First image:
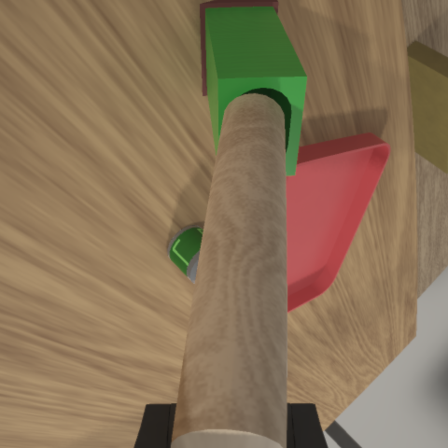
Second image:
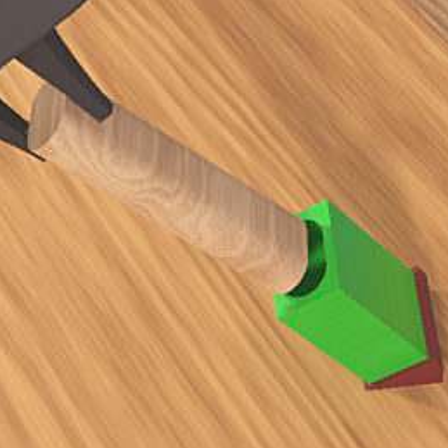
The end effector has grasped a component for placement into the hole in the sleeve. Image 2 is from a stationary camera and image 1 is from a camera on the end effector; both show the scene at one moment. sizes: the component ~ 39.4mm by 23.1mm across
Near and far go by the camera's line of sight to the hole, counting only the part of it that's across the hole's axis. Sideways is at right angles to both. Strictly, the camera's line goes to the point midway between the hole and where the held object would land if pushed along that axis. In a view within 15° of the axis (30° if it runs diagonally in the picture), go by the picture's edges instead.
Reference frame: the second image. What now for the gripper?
Swing the component's rear end 5 degrees toward the top of the picture and 10 degrees toward the viewer, pivoting on its leading end. Shift the component 0.0029 m toward the top of the picture and 0.0021 m toward the viewer. Then guide it straight in.
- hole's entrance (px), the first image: [260, 130]
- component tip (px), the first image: [253, 138]
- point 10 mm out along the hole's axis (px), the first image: [264, 145]
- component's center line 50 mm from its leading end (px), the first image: [246, 221]
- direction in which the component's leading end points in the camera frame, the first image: [0.05, -0.79, 0.61]
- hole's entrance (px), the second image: [302, 257]
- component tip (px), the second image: [288, 255]
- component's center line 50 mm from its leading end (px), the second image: [202, 203]
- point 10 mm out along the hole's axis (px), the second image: [289, 247]
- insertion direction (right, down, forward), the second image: [0.54, 0.45, 0.71]
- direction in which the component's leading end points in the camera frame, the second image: [0.69, 0.44, 0.58]
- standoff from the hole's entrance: 0.0053 m
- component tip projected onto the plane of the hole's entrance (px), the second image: [295, 261]
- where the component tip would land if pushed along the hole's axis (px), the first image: [251, 131]

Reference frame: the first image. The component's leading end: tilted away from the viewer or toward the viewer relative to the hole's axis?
away
